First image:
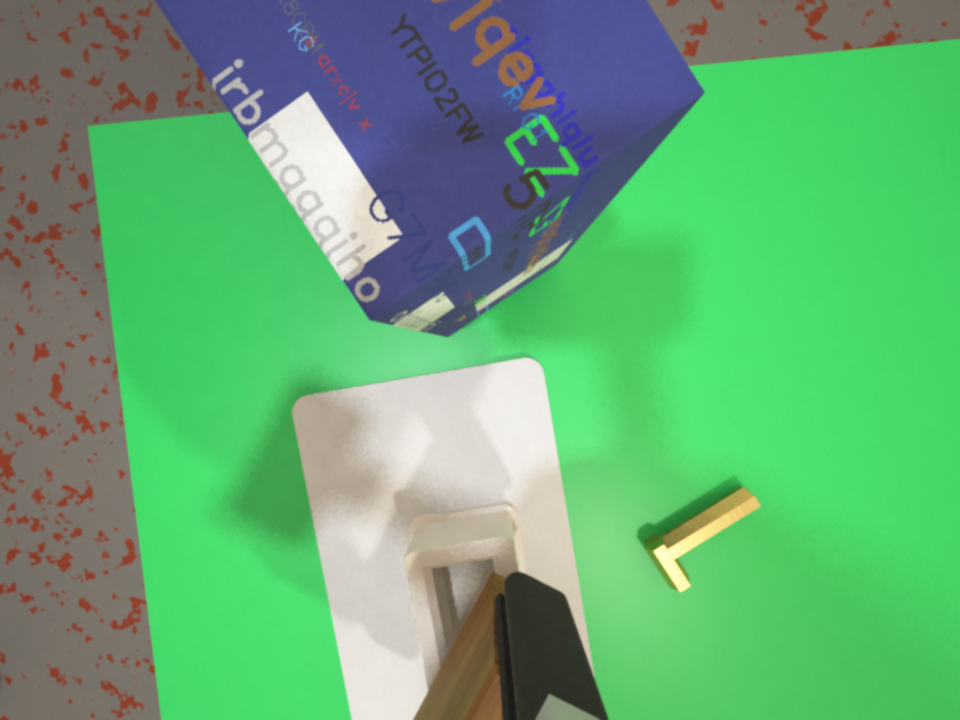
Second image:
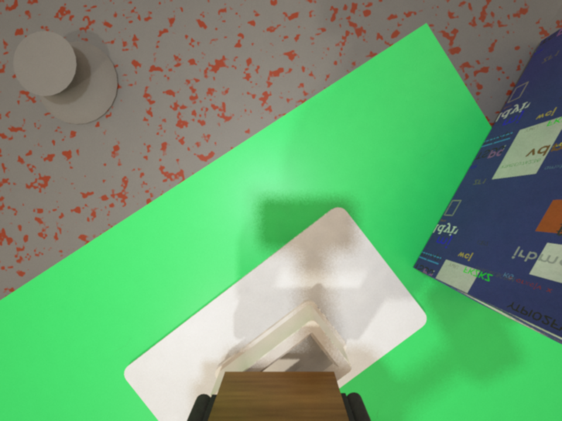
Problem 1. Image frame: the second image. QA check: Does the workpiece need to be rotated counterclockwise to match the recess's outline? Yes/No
Yes
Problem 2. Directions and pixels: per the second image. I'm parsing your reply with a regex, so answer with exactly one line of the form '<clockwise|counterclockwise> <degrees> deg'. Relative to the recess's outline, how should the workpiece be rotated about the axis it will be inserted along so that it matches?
counterclockwise 37.2 deg
